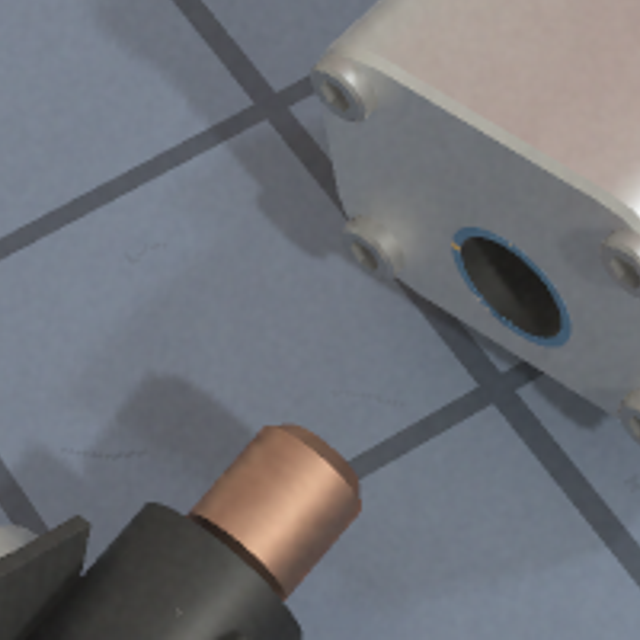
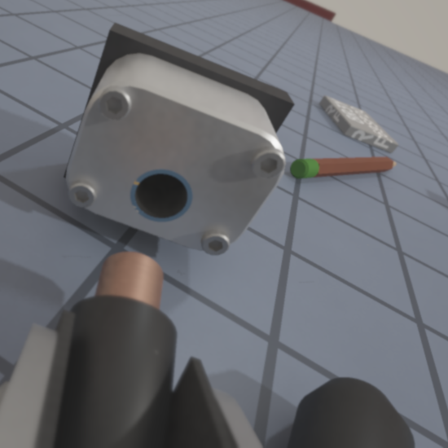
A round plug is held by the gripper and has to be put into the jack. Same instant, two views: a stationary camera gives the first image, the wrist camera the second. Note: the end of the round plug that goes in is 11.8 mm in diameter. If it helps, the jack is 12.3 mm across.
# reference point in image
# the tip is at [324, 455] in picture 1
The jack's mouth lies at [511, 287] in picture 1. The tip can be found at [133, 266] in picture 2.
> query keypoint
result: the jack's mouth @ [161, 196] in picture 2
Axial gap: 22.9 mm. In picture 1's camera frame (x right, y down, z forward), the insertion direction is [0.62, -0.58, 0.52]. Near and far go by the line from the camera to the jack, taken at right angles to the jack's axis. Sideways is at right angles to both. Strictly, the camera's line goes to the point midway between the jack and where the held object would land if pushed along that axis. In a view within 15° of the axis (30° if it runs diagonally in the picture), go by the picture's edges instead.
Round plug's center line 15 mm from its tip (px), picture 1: [216, 581]
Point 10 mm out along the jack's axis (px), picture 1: [440, 357]
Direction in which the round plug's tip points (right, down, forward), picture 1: [0.61, -0.68, 0.41]
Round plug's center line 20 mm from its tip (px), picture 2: [115, 361]
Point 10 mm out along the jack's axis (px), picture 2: [159, 221]
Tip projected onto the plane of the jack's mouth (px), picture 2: [143, 202]
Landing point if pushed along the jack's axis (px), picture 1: [487, 291]

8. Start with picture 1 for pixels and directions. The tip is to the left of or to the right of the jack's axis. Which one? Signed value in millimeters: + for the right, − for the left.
-1.3

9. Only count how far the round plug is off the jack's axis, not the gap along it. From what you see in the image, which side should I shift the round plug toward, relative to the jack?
The right

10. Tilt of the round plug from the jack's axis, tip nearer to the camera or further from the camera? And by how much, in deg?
7.4 degrees nearer

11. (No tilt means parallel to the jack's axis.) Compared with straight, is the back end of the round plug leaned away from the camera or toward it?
Away from the camera

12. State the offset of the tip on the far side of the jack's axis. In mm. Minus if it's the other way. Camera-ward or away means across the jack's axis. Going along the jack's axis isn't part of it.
4.4

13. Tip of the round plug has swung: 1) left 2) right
1

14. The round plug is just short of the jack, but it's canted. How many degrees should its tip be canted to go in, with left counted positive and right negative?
-4.2°

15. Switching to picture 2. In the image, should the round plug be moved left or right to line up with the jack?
Right

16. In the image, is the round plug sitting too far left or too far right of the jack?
Left
